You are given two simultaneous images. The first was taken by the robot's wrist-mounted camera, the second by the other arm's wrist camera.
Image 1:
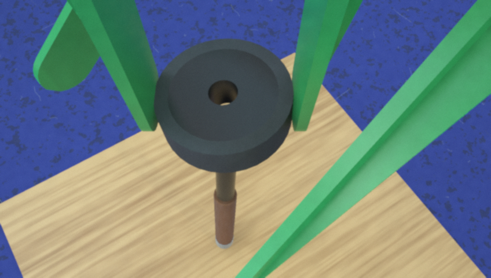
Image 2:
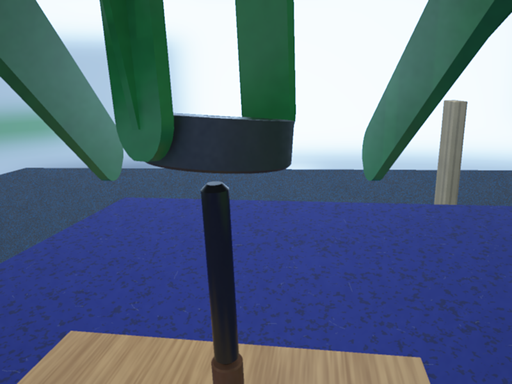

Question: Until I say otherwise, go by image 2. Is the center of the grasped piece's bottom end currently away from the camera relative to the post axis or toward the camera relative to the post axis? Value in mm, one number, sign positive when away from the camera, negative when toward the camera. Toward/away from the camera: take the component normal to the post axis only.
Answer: -1.8
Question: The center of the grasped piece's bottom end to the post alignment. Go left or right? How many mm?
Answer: left, 1.5 mm
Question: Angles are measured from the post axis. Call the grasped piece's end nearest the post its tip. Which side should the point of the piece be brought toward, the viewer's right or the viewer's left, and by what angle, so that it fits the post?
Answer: The viewer's right, 5.9°
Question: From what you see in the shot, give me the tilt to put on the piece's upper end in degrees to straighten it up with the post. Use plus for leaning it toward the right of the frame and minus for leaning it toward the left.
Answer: -5.9°
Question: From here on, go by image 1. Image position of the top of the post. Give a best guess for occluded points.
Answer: [226, 130]
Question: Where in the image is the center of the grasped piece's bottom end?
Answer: [227, 114]
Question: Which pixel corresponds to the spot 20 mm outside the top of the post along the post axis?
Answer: [227, 100]
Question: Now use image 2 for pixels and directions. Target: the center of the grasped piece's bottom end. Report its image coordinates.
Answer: [217, 161]
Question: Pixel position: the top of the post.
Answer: [214, 183]
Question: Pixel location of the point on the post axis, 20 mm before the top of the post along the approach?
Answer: [209, 118]
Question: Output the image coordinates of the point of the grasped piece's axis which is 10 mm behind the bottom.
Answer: [219, 128]
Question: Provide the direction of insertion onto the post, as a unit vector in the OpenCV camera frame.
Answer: [0.04, 0.97, 0.26]
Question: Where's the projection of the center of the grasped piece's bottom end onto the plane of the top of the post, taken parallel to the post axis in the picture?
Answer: [219, 184]
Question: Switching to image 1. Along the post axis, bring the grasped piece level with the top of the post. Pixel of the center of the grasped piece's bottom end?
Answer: [226, 124]
